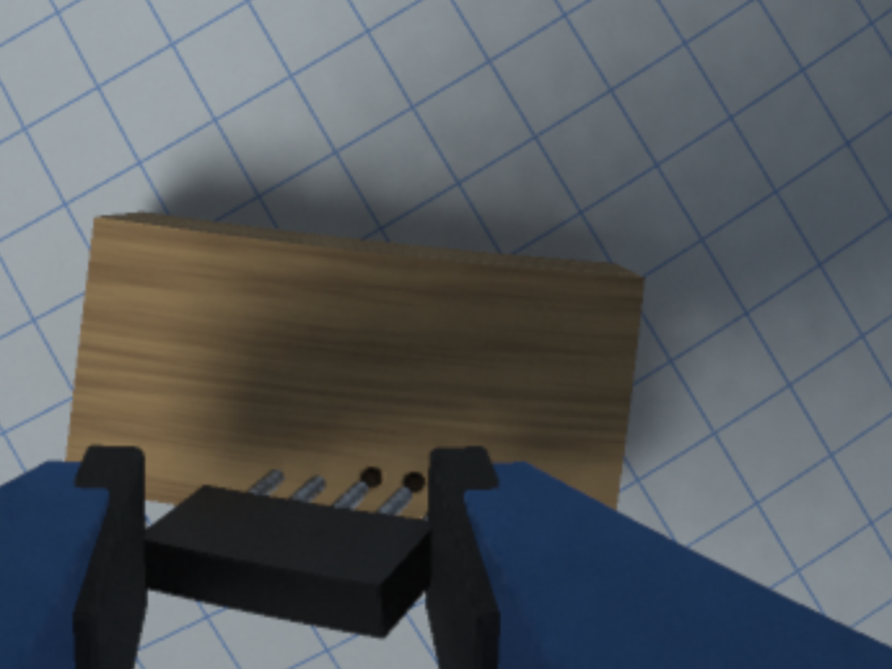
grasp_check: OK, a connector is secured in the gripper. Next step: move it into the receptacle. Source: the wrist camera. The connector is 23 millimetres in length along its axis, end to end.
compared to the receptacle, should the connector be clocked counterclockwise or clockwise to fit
clockwise
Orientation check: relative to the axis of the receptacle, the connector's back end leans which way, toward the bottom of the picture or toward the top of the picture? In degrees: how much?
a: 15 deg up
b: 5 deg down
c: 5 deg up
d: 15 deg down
d
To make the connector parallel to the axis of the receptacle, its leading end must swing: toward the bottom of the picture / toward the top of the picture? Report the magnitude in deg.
down, 15 deg
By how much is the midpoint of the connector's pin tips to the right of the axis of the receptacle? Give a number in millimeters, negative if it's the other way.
-10
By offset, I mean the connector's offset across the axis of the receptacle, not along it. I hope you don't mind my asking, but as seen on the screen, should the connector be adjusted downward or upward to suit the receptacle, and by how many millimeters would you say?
Downward, 4 mm
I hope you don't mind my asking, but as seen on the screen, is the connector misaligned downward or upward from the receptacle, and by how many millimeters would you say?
Upward, 4 mm
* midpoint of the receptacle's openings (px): (457, 487)
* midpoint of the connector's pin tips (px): (360, 489)
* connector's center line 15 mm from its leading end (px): (292, 553)
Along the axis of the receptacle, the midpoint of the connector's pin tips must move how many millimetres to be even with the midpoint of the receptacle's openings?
Unclear from nearly end-on: about 11 to 30 mm. A side view would settle it.
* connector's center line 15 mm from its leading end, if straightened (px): (351, 521)
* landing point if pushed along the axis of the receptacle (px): (368, 458)
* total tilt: 28 deg
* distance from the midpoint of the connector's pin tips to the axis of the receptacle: 11 mm
